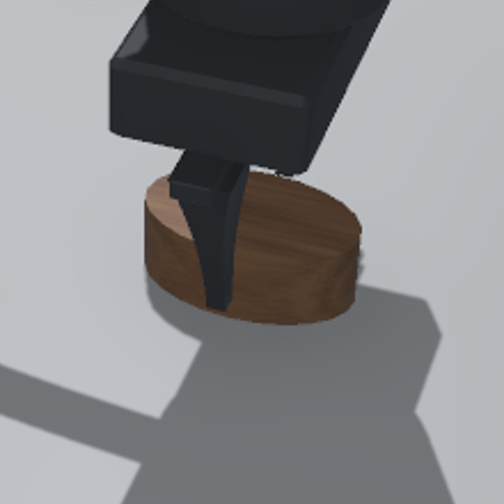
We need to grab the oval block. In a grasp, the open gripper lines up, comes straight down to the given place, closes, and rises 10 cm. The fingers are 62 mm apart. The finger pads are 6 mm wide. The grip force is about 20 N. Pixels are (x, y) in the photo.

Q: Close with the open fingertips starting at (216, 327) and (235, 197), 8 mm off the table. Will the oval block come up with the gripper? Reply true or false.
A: true
